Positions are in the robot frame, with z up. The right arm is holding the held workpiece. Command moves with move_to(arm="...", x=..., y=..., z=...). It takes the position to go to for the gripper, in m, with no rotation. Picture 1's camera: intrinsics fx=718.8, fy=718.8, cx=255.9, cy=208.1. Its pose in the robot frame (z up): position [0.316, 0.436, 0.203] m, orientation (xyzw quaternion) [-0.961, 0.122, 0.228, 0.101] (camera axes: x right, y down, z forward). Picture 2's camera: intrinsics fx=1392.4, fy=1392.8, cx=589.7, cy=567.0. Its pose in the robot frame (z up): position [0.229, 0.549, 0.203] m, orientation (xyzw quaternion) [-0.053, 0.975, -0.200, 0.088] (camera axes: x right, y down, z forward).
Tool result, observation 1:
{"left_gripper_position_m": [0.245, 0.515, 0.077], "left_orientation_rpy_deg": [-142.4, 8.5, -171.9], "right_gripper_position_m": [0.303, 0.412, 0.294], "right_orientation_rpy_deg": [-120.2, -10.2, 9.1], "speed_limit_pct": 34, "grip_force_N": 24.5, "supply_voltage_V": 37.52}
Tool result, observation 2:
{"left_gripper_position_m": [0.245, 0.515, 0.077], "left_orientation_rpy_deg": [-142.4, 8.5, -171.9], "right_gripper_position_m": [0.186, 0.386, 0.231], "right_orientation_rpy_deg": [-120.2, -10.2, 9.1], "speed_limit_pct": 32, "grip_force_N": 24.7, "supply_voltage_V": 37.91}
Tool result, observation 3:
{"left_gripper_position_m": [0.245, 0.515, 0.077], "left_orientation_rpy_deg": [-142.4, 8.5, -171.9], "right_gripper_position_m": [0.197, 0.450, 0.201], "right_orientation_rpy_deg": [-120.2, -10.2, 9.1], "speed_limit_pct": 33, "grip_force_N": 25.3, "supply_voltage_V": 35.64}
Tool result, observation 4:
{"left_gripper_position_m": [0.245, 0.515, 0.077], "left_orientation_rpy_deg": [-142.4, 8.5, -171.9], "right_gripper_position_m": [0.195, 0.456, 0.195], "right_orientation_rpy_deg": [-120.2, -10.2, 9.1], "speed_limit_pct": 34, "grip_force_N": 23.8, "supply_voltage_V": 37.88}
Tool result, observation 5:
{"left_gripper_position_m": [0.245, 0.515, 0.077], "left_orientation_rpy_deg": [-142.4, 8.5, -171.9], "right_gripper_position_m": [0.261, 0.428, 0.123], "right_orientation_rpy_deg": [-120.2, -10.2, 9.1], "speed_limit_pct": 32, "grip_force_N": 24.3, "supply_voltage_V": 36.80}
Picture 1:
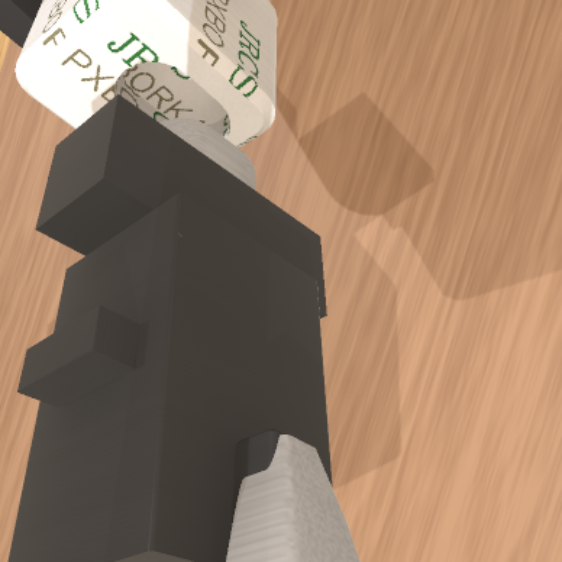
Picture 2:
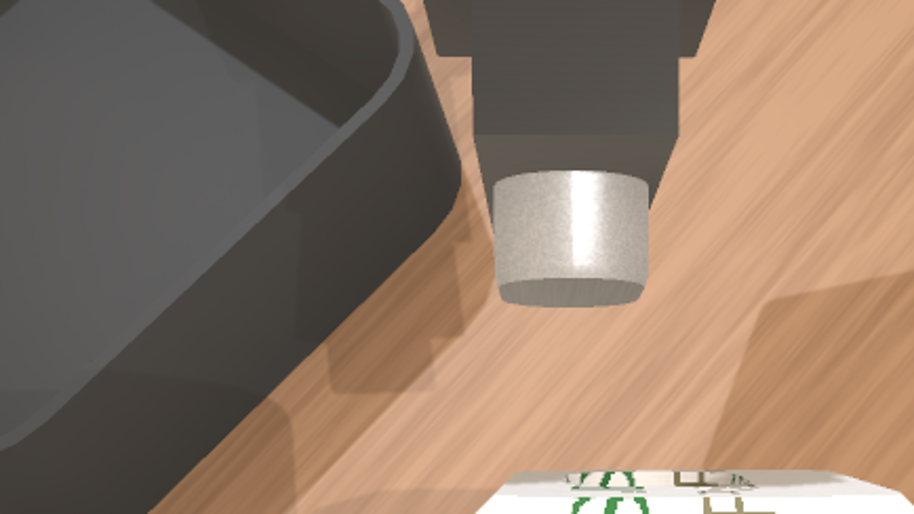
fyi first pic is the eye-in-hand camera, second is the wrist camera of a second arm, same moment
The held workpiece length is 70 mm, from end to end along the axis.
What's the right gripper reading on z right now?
0.123 m
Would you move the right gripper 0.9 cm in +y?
move_to(arm="right", x=0.261, y=0.437, z=0.123)
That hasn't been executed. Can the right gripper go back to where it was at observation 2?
move_to(arm="right", x=0.186, y=0.386, z=0.231)
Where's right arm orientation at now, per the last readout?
[-120.2, -10.2, 9.1]
